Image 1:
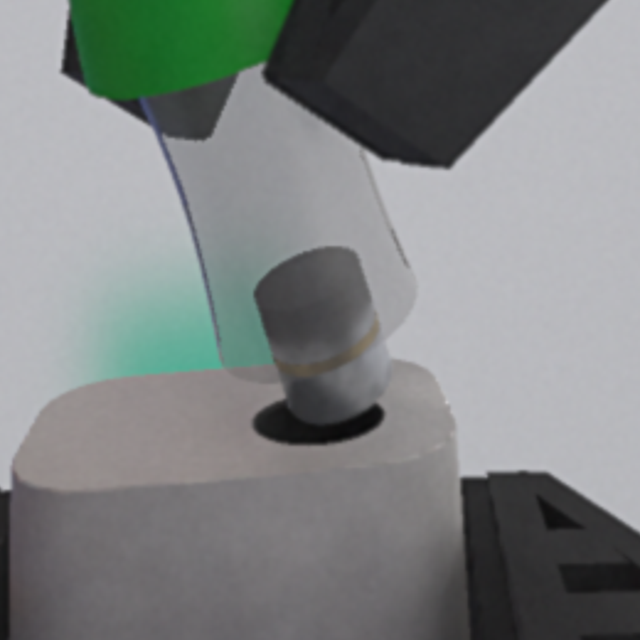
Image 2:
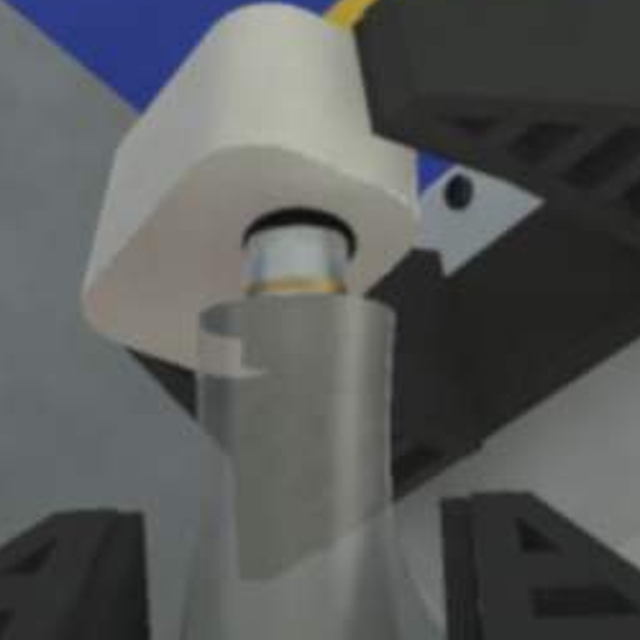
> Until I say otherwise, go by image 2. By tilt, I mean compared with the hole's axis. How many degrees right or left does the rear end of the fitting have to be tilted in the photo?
3° left.
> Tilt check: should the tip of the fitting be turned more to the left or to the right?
right
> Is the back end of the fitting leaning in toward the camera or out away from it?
away
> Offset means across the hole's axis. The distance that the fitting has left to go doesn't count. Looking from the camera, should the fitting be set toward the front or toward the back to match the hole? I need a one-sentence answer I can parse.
It should be set toward the back.
